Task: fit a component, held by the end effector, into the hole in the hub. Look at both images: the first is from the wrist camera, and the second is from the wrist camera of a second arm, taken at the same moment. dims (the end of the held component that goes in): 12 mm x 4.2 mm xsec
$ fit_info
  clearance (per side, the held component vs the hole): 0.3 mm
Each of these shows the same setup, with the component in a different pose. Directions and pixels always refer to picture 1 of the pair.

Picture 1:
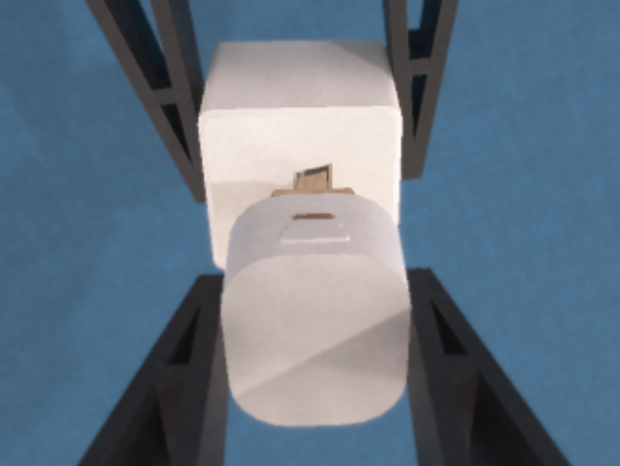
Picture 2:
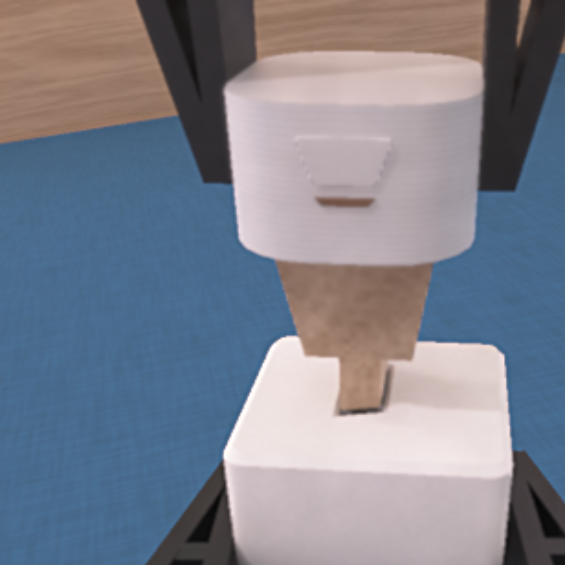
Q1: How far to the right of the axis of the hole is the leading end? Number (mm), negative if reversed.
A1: 0.0
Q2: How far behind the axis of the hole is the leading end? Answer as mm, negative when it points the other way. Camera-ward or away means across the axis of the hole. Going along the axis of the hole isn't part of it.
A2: 0.0
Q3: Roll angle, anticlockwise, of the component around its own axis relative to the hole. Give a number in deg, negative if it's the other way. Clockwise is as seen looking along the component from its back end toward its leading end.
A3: 0
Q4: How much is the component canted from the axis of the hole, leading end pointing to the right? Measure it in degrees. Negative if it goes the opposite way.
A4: 0
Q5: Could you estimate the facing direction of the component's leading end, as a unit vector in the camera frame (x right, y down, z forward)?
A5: [-0.05, -0.60, 0.80]
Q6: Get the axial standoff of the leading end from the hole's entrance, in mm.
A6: 0.2

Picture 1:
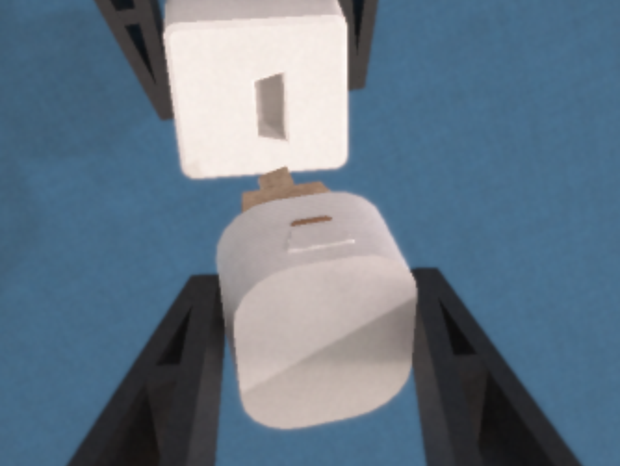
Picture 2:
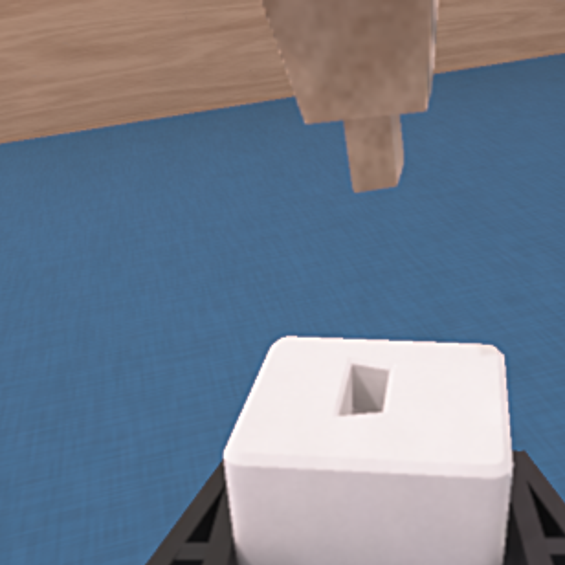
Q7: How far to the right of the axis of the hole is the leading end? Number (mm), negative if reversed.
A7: -1.7
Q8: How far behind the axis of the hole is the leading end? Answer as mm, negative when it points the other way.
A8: 3.4
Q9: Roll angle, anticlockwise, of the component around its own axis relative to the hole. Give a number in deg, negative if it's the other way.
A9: 0
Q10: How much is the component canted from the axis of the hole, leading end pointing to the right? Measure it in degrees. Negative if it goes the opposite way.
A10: -7
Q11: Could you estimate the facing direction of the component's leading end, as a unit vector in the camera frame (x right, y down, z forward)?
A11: [-0.27, -0.62, 0.74]
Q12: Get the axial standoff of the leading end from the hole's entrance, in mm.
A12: 22.6

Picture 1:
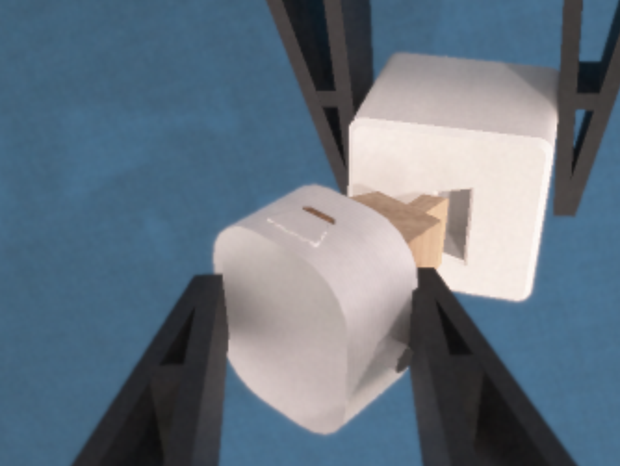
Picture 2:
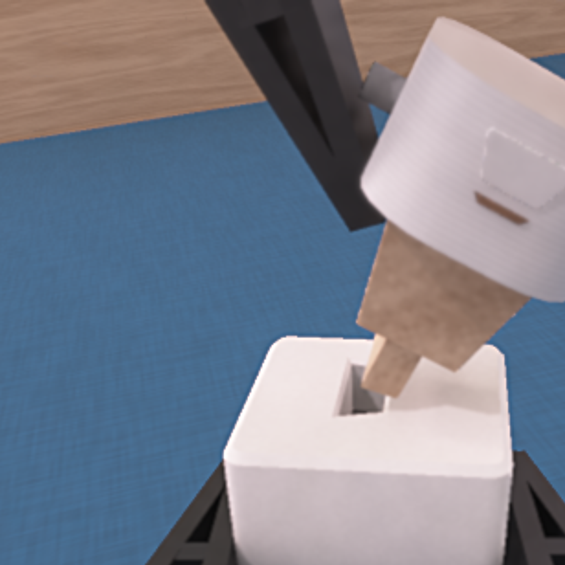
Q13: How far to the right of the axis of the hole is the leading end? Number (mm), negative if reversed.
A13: -2.4
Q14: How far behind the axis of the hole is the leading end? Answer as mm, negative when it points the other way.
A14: -0.8
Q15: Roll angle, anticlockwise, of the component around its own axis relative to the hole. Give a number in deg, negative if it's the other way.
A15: -2
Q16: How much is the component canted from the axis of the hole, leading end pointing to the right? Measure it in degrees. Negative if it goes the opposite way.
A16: 26
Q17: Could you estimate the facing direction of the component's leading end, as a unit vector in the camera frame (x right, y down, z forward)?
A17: [0.65, -0.44, 0.62]
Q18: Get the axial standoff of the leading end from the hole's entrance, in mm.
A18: 2.8

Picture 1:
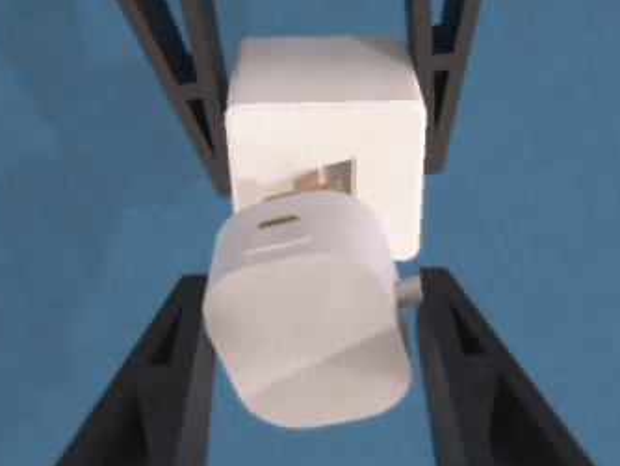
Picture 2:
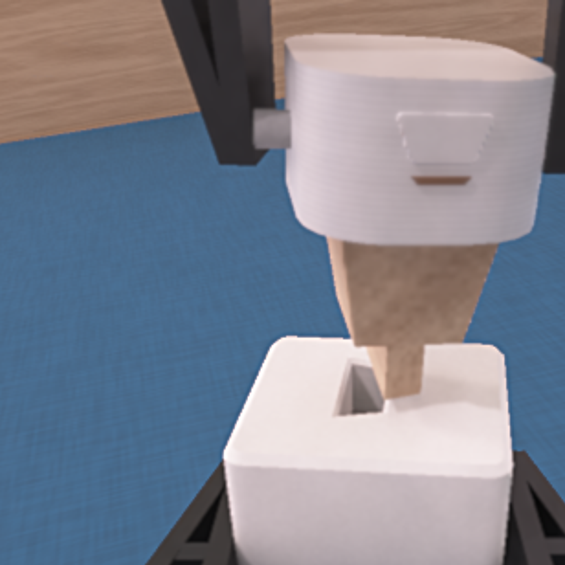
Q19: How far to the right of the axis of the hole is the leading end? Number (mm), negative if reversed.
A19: -3.1
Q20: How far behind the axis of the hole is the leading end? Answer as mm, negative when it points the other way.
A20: -0.6
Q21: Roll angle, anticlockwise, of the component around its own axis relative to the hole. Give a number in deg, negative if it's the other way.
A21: 15
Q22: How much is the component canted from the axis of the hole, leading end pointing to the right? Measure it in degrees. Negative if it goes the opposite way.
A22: 3
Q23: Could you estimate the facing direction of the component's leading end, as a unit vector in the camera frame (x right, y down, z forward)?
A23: [-0.01, -0.61, 0.79]
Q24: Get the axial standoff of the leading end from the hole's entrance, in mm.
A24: 1.9

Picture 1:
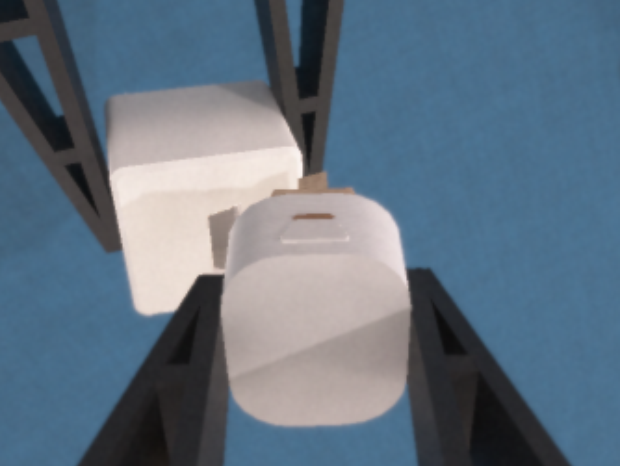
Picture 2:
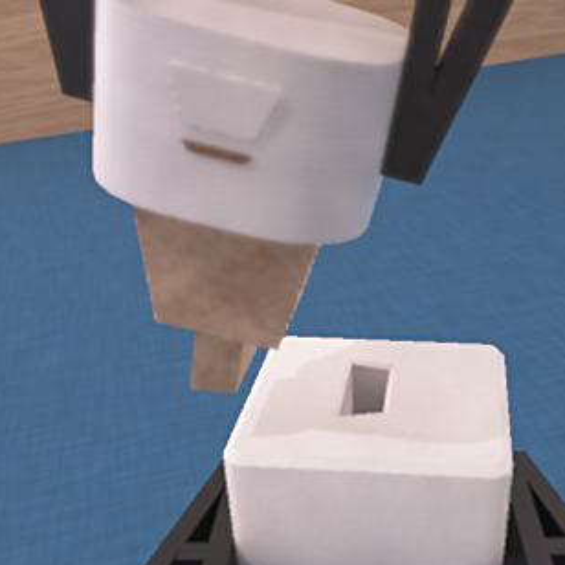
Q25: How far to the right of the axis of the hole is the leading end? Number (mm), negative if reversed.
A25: 14.8
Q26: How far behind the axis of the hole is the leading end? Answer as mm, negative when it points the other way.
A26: -6.1
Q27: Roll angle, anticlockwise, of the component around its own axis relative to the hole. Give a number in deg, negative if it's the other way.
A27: 0
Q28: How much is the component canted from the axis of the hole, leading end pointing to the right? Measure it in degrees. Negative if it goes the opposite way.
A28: 12
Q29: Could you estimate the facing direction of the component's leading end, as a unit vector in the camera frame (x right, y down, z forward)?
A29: [-0.05, -0.60, 0.80]
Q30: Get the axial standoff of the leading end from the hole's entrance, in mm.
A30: 6.9
